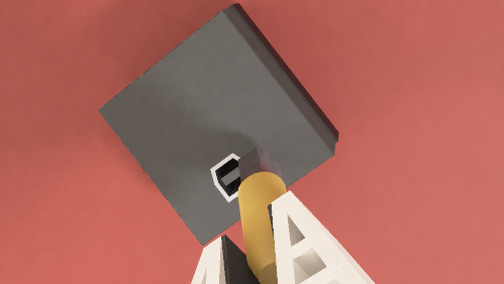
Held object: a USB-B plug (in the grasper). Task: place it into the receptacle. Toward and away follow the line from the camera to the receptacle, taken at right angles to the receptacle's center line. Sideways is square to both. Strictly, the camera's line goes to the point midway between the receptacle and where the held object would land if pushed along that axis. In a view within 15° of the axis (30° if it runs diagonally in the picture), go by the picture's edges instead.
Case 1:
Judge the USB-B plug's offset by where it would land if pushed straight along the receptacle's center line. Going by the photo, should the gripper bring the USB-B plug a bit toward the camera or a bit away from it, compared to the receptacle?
A bit away from the camera, 7.4 mm.
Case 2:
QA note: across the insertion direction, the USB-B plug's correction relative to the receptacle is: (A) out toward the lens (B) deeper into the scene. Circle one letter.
B
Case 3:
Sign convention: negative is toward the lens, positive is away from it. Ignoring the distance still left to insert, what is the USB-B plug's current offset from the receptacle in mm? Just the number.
-7.4
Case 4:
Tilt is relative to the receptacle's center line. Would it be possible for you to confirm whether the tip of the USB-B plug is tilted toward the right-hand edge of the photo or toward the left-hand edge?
It is tilted toward the left-hand edge.
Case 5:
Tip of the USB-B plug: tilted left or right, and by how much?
Left by 19°
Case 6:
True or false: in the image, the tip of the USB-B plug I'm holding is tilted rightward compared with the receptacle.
False
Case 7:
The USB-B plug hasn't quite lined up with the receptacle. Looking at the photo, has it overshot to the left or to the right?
It has overshot to the right.
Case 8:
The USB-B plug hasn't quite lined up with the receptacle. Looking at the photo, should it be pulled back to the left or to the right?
It should be pulled back to the left.
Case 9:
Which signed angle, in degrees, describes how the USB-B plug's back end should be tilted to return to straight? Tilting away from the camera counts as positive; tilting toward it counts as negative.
-12°
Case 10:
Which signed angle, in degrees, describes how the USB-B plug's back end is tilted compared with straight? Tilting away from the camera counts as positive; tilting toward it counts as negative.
+12°
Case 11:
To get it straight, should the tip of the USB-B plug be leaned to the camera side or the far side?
Lean it 12° to the far side.
